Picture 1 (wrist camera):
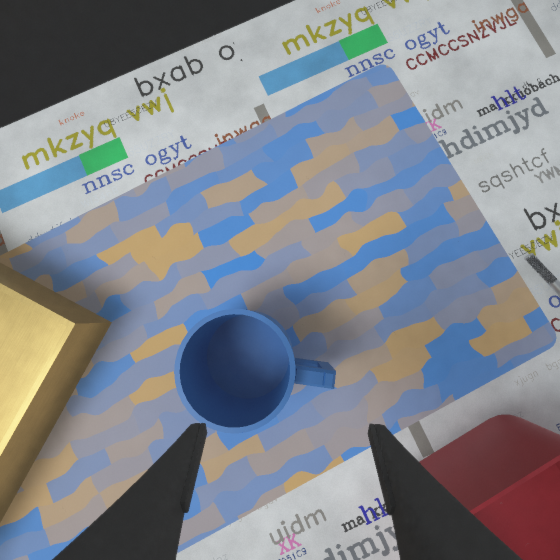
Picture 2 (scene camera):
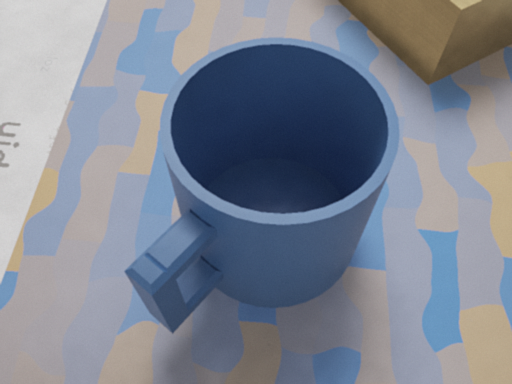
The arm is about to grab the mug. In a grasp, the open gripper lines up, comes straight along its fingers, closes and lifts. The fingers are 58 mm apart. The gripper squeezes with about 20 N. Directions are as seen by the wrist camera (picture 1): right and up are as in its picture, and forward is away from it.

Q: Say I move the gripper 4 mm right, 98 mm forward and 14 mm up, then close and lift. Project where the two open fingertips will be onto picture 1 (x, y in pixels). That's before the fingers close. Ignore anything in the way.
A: (245, 338) and (333, 338)

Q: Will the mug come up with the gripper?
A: Yes

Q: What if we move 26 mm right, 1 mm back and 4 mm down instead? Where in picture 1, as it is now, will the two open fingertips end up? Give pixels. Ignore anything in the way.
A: (279, 440) and (443, 441)

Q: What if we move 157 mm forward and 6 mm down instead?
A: (248, 349) and (317, 349)
